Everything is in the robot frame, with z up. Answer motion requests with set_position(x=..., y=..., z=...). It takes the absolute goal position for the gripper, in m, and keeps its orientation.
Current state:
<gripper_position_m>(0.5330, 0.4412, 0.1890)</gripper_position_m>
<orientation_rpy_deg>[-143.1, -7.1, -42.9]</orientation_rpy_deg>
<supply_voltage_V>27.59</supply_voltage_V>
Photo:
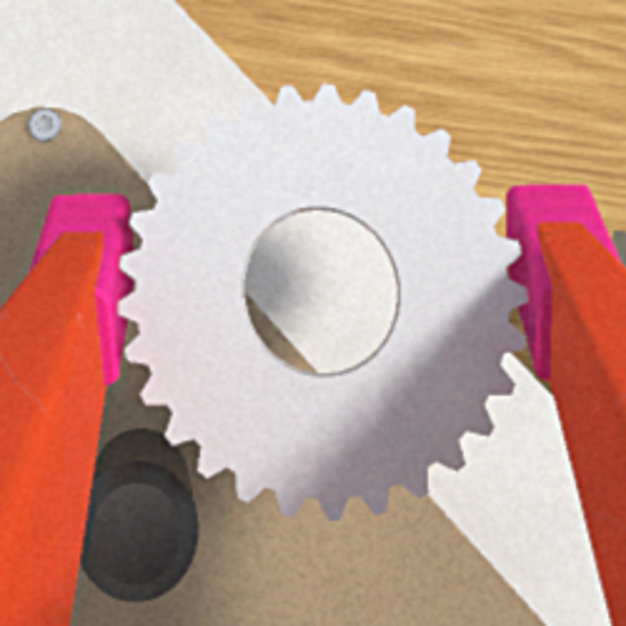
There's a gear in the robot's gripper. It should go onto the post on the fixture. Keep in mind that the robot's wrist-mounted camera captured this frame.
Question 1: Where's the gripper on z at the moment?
0.1890

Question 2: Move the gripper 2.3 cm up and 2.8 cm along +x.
set_position(x=0.5610, y=0.4412, z=0.2120)
